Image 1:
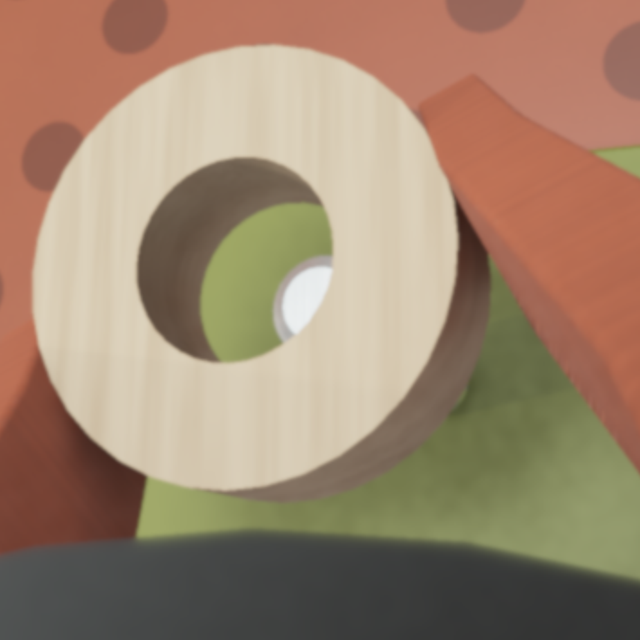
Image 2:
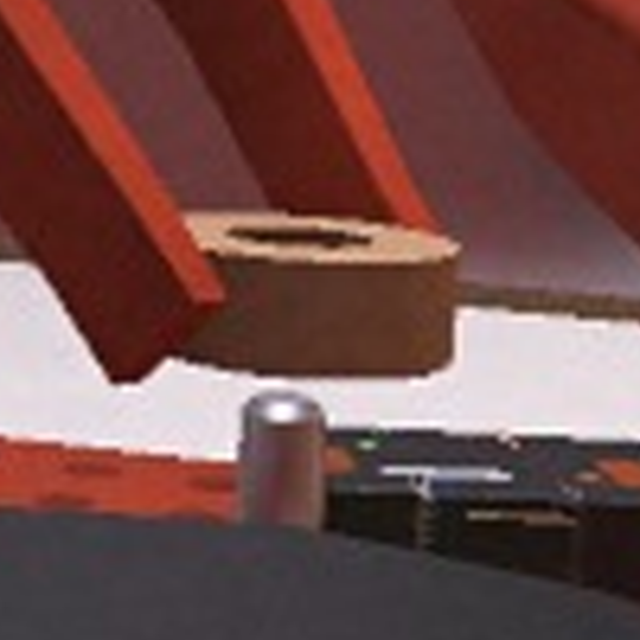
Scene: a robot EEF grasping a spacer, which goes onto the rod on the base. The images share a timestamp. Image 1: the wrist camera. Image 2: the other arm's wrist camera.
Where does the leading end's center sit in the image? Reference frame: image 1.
(288, 294)
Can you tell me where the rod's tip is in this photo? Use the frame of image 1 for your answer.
(318, 303)
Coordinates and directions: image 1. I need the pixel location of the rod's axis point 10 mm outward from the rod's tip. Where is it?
(289, 284)
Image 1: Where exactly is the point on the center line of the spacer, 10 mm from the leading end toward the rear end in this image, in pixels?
(256, 273)
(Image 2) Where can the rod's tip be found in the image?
(284, 396)
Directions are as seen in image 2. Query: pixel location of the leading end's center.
(292, 347)
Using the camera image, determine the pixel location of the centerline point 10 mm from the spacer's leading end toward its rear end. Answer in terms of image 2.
(296, 280)
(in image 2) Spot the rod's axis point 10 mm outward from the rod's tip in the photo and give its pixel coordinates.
(288, 330)
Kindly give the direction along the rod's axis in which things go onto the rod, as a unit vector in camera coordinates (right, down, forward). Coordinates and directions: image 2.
[-0.05, 1.00, 0.06]
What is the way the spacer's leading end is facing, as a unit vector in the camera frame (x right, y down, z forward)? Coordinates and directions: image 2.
[-0.05, 1.00, 0.06]
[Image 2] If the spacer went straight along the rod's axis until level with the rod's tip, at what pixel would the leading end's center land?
(289, 395)
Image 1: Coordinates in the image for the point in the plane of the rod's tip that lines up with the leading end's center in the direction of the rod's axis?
(309, 308)
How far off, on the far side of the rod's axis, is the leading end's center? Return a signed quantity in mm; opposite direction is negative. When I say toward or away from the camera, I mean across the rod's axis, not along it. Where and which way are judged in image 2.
0.9
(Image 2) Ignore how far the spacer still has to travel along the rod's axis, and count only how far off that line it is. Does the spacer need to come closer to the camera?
Yes.
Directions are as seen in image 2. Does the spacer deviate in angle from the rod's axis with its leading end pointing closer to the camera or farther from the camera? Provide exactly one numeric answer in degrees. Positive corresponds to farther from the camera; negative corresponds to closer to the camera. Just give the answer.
0
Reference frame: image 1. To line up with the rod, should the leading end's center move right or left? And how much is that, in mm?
1.1 mm right
